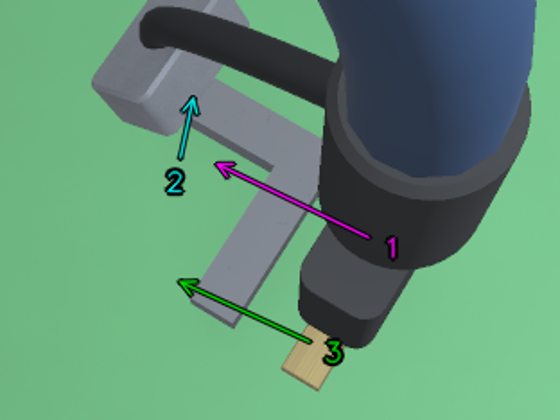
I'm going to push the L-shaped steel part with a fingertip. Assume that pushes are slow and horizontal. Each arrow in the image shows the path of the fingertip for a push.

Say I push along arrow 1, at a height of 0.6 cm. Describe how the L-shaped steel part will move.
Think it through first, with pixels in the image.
The push goes from (368, 237) to (217, 164).
In the image, it goes mostly left.
The center of mass is at (250, 180).
The push's line passes through the center of mass.
Pushing left, through the center of mass, slides it with almost no turn.
Answer: It slides along with almost no turn.
